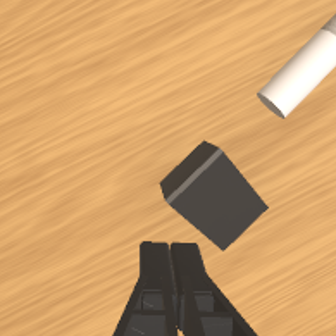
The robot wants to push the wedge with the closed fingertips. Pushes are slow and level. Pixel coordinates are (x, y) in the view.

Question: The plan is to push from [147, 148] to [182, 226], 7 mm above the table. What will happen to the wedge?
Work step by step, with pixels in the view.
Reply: In the view, it goes mostly down.
The center of mass is at [208, 190].
The push's line passes left of the center of mass.
Pushing down, left of the center of mass, turns it counterclockwise.
Answer: It slides, and turns counterclockwise by about 60° (seen from above).
